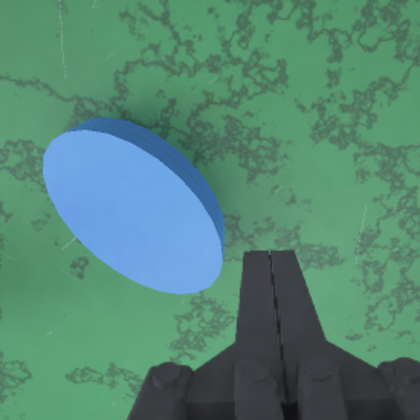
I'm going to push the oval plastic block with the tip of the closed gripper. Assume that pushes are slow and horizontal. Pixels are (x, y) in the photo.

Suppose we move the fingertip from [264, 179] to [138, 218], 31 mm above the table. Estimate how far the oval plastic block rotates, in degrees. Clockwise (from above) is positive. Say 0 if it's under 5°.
22
